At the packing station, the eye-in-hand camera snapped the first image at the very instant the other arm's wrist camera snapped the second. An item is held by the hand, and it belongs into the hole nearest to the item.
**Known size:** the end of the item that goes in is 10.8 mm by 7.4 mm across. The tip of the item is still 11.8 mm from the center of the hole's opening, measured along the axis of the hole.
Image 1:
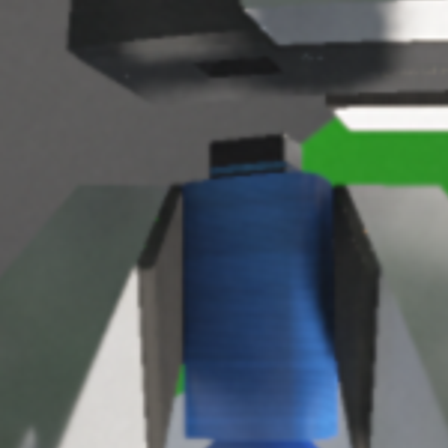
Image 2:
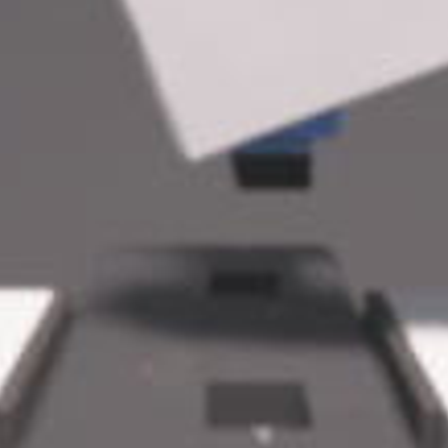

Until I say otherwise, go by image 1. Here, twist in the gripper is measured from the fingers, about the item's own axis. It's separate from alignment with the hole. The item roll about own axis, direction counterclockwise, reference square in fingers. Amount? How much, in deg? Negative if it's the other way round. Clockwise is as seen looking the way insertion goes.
20
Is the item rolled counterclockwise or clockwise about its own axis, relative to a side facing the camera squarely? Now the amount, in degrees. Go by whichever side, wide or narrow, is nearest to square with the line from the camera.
counterclockwise, 20°
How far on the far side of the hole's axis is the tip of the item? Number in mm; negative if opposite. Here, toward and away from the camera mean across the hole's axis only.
-3.3
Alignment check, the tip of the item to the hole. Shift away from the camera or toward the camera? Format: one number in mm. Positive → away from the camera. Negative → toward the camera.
3.3
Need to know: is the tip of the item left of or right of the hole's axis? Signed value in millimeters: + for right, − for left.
2.8
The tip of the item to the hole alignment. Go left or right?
left
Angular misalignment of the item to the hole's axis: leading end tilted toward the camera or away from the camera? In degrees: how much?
away, 1°
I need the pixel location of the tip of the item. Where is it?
(256, 143)
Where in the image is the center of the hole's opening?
(238, 67)
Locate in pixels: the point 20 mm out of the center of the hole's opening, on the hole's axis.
(234, 204)
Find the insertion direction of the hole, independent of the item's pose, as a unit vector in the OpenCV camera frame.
[0.03, -1.00, 0.05]
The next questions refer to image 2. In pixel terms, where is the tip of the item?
(269, 179)
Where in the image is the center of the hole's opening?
(246, 284)
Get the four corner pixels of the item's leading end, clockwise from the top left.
(232, 169), (298, 170), (309, 190), (237, 190)
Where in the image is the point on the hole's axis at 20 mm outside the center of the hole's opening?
(246, 95)
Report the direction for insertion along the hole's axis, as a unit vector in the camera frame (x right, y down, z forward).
[0.00, 0.94, 0.34]
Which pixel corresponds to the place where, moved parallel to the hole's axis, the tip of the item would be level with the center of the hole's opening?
(268, 292)
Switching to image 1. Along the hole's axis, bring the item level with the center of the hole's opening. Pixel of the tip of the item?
(258, 61)
